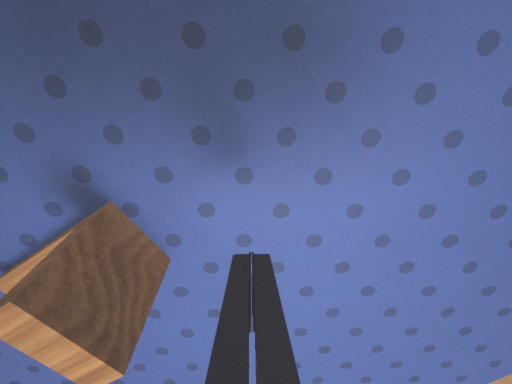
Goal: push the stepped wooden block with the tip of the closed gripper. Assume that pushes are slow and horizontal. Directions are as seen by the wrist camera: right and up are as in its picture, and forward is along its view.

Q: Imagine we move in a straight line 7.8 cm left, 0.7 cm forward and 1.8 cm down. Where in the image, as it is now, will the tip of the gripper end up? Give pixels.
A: (40, 305)

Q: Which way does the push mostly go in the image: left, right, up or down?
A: left

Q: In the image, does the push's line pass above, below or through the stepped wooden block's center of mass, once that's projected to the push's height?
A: Above it

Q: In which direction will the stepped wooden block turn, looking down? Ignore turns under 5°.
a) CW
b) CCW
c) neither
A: b
